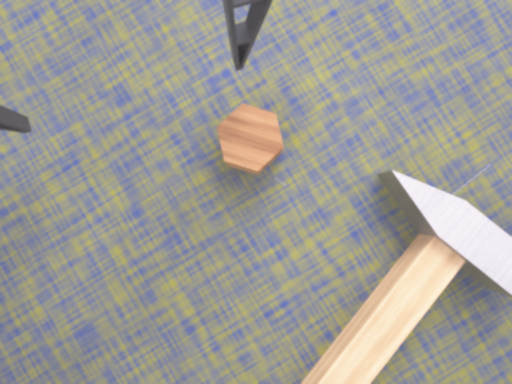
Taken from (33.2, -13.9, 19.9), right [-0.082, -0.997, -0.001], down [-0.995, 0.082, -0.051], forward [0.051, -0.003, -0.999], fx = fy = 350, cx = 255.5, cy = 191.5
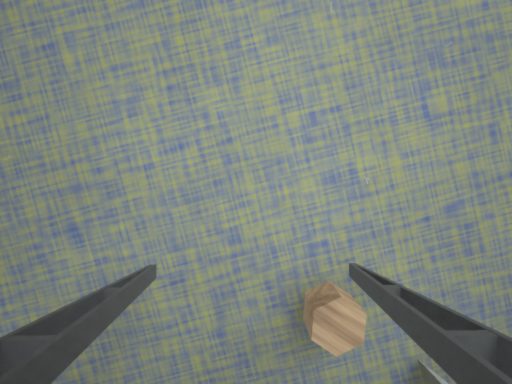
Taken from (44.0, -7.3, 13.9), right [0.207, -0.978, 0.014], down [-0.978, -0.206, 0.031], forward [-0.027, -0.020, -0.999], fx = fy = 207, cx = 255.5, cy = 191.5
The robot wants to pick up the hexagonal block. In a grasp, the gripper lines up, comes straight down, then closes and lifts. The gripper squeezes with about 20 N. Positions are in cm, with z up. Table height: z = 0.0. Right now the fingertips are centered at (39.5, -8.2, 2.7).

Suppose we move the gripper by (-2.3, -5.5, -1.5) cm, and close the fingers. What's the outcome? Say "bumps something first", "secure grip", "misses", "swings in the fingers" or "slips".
secure grip

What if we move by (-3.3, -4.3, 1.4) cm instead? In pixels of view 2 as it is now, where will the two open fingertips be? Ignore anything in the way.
(217, 366) and (431, 363)

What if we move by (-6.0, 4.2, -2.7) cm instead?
(96, 327) and (252, 325)

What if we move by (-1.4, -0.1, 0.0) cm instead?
(153, 295) and (345, 293)
